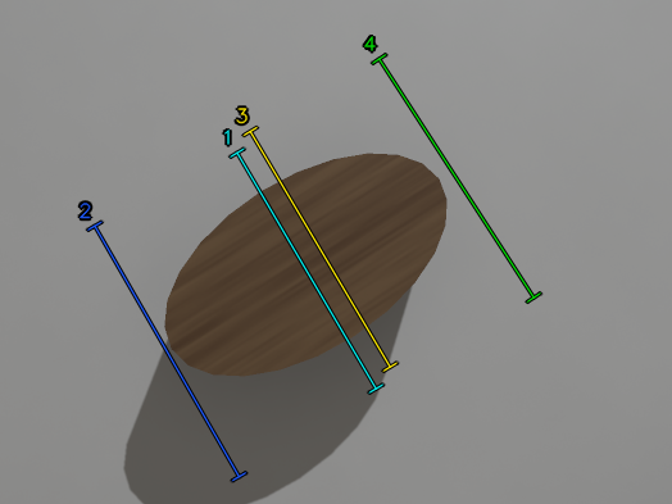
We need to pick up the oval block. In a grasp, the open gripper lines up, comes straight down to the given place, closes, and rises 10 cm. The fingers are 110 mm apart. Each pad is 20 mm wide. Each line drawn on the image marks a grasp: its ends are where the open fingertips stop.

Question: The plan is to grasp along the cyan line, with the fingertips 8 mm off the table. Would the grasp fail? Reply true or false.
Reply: false
